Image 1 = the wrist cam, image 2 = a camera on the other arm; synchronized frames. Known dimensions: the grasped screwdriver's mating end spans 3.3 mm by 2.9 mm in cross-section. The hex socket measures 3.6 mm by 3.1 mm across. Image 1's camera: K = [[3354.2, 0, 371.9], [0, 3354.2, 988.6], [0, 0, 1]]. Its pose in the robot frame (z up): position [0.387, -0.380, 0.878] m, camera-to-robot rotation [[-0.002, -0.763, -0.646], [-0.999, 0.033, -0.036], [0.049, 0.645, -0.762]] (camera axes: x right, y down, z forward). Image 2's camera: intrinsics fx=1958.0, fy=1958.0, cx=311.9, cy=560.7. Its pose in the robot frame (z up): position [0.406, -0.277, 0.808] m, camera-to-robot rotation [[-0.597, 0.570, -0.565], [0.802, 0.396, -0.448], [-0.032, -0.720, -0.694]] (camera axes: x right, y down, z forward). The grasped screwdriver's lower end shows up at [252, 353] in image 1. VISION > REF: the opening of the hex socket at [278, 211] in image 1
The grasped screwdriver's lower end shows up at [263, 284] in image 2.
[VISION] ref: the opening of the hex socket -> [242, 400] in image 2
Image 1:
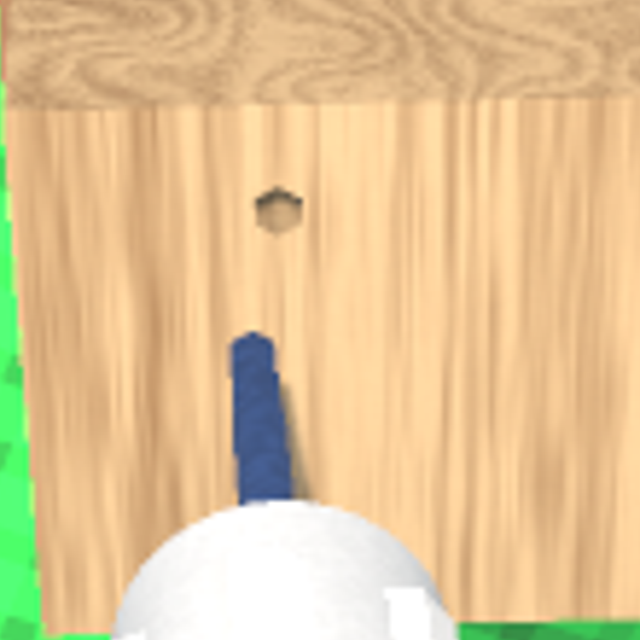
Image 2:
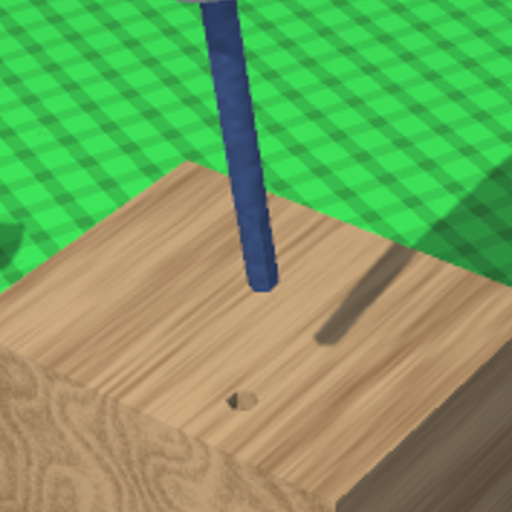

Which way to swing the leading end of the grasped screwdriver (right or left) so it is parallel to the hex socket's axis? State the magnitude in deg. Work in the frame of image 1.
1° right
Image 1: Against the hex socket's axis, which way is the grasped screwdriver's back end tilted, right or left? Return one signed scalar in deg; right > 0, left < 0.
+1
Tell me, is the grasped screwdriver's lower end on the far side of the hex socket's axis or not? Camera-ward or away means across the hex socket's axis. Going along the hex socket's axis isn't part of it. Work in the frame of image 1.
yes
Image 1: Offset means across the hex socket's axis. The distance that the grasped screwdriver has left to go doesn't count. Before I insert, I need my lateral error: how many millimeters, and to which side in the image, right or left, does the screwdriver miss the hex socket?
2 mm, left
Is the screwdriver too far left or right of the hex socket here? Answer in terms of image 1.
left
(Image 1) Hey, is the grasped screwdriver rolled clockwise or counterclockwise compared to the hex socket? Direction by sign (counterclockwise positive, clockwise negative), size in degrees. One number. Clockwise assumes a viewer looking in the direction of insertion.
+1
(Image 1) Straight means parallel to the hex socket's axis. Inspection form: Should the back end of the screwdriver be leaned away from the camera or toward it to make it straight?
The back end should be leaned 6° away from the camera.
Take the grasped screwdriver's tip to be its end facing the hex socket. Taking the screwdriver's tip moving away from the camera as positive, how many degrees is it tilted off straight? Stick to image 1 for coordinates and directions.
6°
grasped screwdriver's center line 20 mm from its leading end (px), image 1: [265, 493]
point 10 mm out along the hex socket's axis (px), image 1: [282, 284]
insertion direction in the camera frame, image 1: [-0.05, -0.65, 0.76]
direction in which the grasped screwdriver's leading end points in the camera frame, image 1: [-0.07, -0.57, 0.82]
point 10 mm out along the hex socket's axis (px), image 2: [237, 325]
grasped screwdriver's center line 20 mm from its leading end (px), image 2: [237, 120]
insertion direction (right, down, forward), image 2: [0.03, 0.72, 0.69]
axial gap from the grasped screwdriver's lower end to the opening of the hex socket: 15 mm
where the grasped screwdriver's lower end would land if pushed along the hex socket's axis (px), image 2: [270, 397]
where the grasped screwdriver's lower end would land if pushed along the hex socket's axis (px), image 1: [247, 242]
